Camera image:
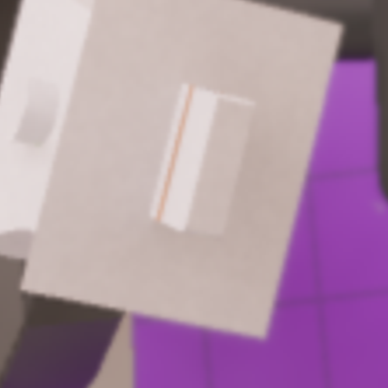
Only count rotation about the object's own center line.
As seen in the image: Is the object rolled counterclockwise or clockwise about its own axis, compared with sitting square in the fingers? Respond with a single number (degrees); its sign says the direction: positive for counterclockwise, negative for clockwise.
-16
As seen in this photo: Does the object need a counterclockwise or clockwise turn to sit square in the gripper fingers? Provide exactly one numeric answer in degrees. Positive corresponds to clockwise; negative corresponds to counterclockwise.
-16
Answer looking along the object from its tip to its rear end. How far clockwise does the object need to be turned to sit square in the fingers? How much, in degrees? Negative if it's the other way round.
-16
